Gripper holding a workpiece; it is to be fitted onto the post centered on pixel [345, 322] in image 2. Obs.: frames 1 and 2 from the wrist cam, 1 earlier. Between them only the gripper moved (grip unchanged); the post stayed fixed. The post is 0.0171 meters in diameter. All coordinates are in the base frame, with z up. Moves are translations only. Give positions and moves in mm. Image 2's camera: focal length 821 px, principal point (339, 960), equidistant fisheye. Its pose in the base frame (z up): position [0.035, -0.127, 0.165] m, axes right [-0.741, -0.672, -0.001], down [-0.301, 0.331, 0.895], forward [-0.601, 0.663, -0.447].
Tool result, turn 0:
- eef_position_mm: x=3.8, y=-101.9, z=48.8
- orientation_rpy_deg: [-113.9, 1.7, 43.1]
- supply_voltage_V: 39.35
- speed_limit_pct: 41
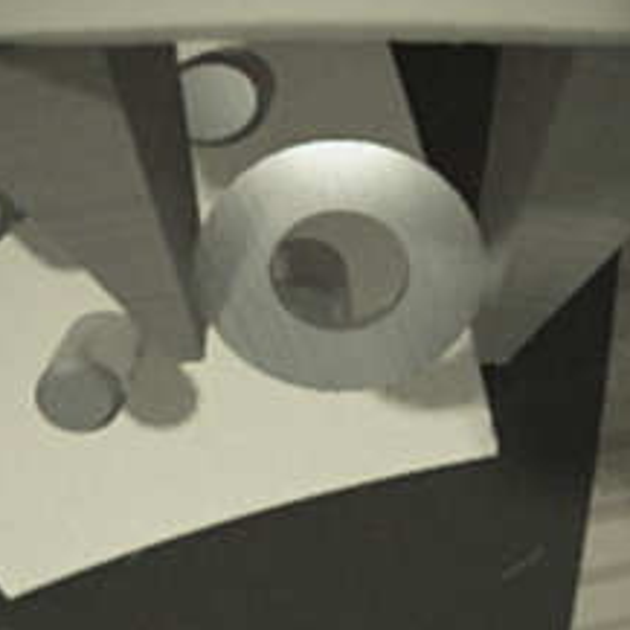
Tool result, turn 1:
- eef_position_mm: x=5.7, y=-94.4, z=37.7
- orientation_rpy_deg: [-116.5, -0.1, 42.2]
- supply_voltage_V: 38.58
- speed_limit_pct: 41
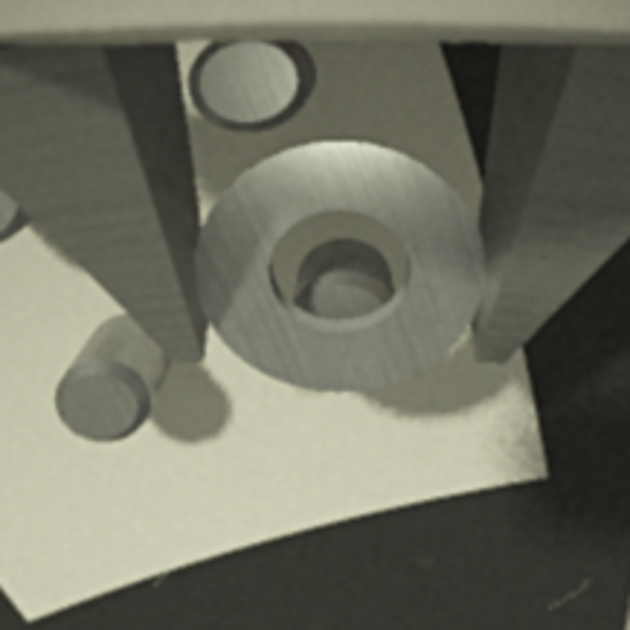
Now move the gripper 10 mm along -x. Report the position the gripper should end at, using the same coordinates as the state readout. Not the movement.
x=-4.3, y=-94.4, z=37.7
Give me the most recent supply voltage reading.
38.58 V
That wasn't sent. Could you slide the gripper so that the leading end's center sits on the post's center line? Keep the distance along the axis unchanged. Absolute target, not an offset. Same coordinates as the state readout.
x=-3.3, y=-85.7, z=37.7
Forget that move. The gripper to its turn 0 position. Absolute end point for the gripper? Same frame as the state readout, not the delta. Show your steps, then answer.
Now at x=5.7, y=-94.4, z=37.7
Move by x=-1.9, y=-7.5, z=11.1
x: 5.7 - 1.9 = 3.8
y: -94.4 - 7.5 = -101.9
z: 37.7 + 11.1 = 48.8
Answer: x=3.8, y=-101.9, z=48.8
